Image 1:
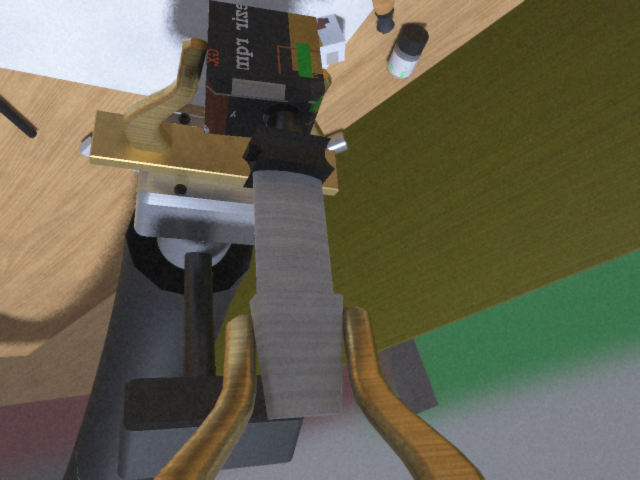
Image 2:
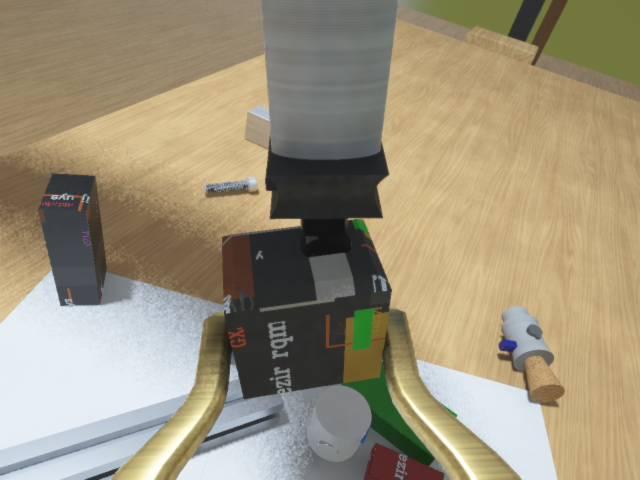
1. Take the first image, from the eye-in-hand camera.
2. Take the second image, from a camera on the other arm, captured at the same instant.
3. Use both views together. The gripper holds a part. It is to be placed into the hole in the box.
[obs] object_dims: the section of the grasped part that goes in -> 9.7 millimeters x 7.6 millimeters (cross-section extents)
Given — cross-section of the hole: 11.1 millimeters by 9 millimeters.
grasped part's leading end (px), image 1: [284, 121]
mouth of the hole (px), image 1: [282, 117]
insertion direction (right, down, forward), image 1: [-0.08, -0.89, 0.45]
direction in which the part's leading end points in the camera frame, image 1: [-0.08, -0.91, 0.41]
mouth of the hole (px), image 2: [325, 243]
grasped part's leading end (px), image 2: [324, 227]
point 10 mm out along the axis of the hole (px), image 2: [325, 205]
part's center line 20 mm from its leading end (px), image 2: [326, 144]
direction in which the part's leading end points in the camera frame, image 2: [0.00, 0.72, 0.69]
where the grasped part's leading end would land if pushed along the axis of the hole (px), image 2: [324, 238]
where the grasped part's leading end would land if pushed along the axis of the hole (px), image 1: [283, 113]
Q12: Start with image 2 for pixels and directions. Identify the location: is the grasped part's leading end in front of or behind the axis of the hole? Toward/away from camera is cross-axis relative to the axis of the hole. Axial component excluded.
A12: behind
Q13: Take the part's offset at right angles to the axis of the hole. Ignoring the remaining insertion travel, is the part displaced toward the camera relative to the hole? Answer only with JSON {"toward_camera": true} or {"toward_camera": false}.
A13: {"toward_camera": false}
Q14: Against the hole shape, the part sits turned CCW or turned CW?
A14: CW
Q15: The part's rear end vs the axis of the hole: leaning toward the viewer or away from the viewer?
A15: toward
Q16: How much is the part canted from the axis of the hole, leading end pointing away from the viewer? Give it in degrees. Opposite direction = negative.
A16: 2.3
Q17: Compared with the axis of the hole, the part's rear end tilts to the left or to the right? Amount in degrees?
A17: right, 1.2 degrees
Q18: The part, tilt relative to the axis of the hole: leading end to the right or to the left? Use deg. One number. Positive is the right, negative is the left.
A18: -1.2
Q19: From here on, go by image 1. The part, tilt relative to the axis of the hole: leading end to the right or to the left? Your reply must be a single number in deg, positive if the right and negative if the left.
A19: -0.2
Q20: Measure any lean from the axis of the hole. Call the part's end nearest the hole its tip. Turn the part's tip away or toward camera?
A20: away
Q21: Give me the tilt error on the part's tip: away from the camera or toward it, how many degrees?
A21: Toward the camera, 2.6°
